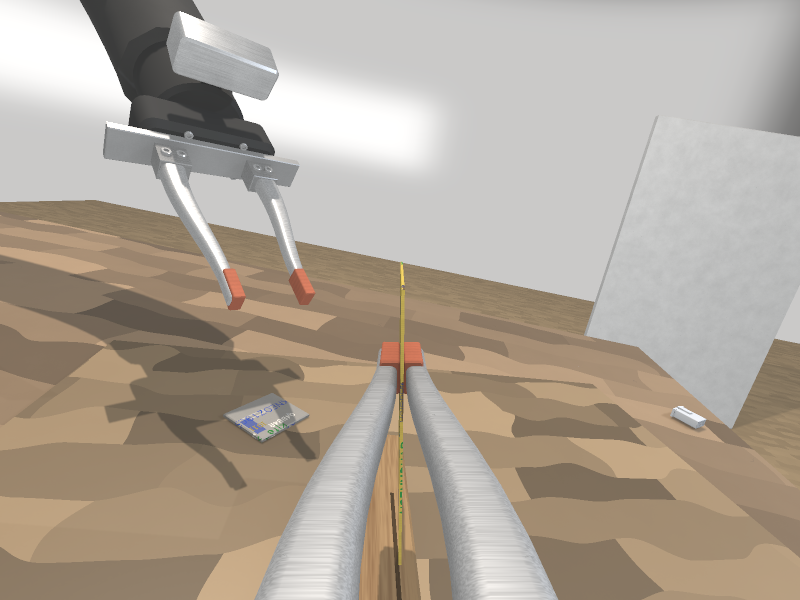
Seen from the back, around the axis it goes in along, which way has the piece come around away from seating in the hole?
Clockwise
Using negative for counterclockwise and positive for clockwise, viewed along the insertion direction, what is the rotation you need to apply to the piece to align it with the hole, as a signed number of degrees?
-4°
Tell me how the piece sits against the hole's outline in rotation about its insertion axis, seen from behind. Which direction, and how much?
Clockwise, 4 degrees
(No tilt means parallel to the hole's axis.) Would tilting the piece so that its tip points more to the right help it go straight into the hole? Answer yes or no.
no
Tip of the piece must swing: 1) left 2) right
1
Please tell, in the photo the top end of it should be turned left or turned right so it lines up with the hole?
right
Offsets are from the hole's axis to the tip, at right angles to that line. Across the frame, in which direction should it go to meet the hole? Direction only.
right
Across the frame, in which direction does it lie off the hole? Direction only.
left
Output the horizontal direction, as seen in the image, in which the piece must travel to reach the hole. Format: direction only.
right
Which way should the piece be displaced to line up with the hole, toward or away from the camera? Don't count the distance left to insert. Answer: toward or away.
toward
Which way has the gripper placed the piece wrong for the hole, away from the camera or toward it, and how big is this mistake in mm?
Away from the camera, 7.6 mm.
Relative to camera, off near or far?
Far
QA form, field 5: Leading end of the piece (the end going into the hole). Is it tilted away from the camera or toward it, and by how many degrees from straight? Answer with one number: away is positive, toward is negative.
-2°
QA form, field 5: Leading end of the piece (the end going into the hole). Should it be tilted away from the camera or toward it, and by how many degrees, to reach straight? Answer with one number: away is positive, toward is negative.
2°
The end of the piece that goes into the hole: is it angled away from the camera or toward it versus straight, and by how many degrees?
Toward the camera, 2°
